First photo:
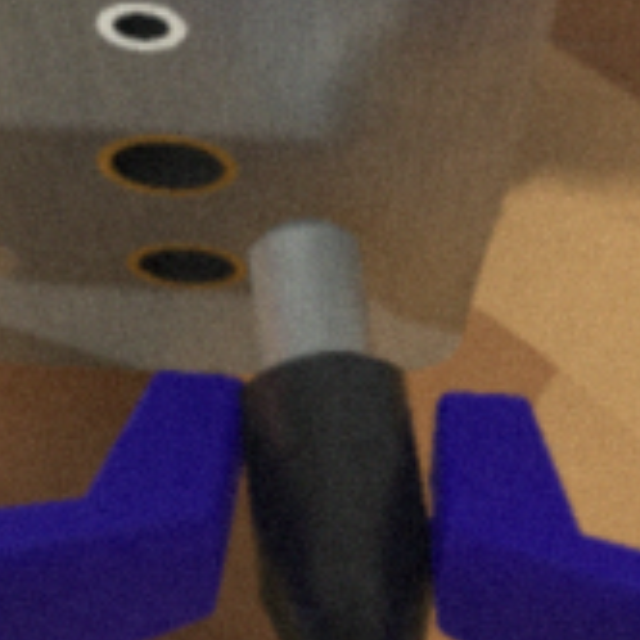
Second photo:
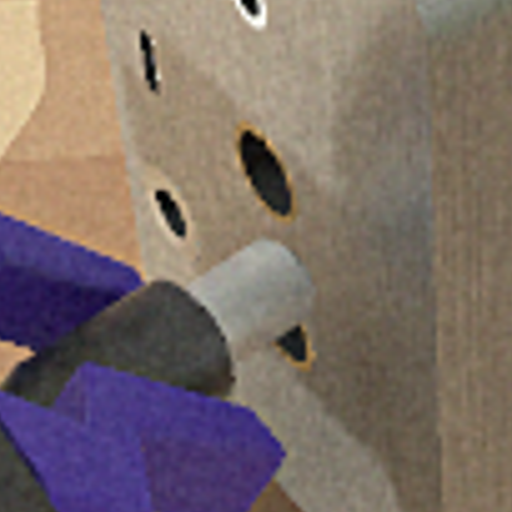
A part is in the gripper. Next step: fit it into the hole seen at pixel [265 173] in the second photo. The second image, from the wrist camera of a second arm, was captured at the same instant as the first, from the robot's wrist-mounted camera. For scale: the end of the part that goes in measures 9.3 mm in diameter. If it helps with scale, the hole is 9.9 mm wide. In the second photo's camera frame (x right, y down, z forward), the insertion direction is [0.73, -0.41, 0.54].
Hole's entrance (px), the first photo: [167, 166]
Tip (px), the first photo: [301, 236]
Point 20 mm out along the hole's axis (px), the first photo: [151, 392]
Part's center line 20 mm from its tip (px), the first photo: [331, 458]
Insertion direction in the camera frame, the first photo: [0.01, -0.86, 0.52]
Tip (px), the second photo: [291, 273]
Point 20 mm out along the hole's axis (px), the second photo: [104, 258]
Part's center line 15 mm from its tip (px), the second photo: [180, 345]
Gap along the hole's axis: 5.1 mm
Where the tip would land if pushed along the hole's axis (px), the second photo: [331, 251]
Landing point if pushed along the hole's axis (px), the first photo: [303, 182]
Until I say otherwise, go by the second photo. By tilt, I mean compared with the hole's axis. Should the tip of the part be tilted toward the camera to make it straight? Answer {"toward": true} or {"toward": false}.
{"toward": true}
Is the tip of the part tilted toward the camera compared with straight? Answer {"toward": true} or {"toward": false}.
{"toward": false}
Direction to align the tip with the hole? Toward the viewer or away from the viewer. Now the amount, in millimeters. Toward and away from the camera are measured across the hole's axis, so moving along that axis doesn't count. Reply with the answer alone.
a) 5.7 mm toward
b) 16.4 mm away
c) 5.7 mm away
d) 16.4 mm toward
c
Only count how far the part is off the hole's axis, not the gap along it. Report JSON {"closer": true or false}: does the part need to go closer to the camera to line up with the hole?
{"closer": false}
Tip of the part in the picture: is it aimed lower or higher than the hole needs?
higher
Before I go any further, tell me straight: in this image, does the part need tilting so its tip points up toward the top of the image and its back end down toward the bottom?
No
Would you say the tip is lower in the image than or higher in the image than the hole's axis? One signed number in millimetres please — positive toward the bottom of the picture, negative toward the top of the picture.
10.4
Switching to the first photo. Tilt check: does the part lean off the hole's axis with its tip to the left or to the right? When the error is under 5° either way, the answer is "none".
Left
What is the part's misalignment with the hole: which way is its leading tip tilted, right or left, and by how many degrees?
Left, 8 degrees
